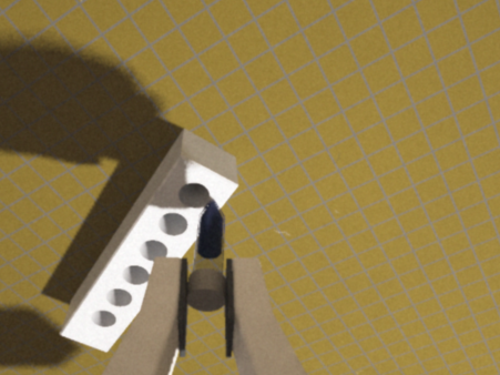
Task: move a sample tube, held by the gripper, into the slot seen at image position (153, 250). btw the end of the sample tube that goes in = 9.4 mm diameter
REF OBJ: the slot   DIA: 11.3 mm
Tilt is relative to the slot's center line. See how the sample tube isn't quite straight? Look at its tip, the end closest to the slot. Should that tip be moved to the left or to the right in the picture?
Left
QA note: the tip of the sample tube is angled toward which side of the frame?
Right
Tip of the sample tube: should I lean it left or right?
Left.
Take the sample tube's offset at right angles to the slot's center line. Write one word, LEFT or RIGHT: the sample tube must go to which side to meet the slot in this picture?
LEFT
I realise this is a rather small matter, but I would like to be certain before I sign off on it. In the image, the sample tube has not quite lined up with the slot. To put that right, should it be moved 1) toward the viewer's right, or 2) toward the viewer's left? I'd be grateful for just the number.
2
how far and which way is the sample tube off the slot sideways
20.4 mm right
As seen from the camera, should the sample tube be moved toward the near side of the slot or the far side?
far
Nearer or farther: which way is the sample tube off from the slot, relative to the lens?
Nearer
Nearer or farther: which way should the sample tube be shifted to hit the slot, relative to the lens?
Farther
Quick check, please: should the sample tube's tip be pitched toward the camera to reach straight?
No
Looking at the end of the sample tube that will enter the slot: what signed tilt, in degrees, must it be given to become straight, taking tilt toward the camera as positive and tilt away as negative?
-8°
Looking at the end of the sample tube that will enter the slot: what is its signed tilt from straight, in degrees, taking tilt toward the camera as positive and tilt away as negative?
8°
